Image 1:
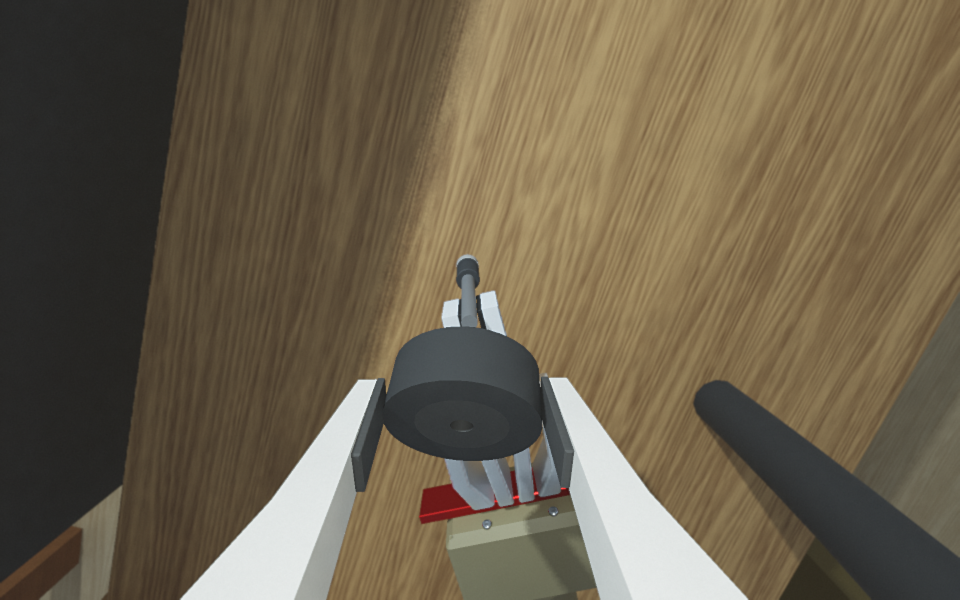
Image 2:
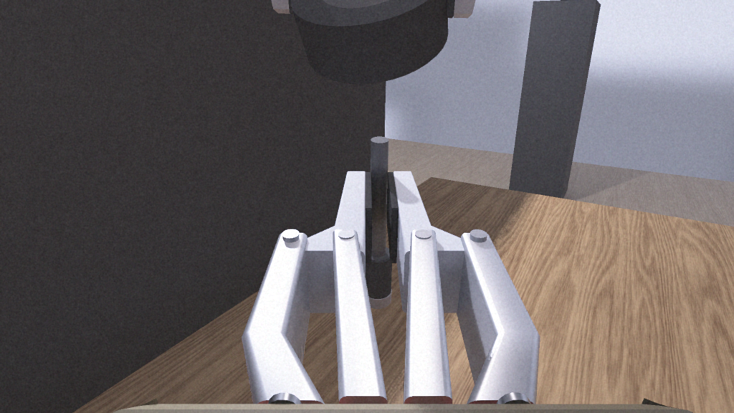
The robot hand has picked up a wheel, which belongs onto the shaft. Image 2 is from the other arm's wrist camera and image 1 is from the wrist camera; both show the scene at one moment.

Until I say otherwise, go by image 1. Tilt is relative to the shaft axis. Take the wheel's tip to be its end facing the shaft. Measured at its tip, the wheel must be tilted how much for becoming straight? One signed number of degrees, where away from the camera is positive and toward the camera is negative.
+23°

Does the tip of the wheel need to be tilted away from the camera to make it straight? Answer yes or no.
yes

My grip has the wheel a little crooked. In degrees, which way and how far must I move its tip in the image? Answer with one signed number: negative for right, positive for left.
5°

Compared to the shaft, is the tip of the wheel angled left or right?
Right.

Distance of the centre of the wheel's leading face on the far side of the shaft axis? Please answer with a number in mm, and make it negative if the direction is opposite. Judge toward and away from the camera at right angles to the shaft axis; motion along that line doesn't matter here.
1.6

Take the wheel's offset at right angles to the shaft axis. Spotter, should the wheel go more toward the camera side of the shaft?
Yes
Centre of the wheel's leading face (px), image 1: [466, 372]
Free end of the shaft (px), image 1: [469, 322]
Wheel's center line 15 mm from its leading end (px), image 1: [463, 413]
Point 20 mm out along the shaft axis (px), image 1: [470, 346]
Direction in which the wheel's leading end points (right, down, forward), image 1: [0.06, -0.69, 0.72]
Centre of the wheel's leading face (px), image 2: [376, 42]
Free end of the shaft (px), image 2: [379, 139]
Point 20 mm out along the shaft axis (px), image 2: [380, 85]
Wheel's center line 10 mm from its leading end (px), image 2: [371, 13]
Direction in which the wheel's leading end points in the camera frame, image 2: [0.17, 0.62, 0.76]
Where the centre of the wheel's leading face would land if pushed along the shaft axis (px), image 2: [375, 140]
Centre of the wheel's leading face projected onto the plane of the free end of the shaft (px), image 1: [466, 326]
